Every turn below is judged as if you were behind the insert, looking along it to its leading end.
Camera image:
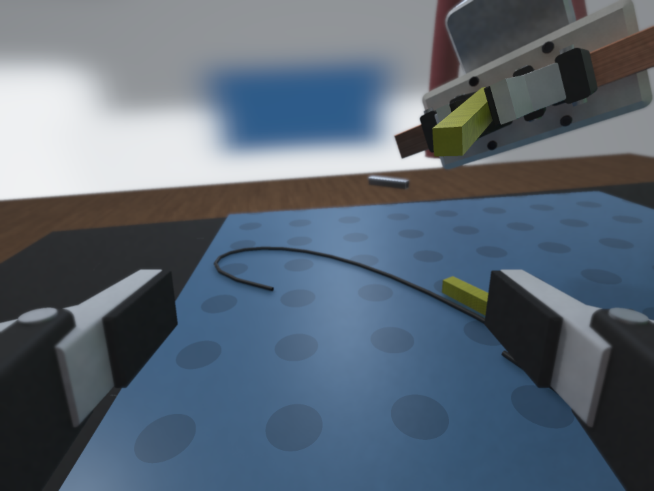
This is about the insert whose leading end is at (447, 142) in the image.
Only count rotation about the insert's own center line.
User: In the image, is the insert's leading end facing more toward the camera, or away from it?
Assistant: Toward
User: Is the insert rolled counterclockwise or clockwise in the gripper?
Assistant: Counterclockwise
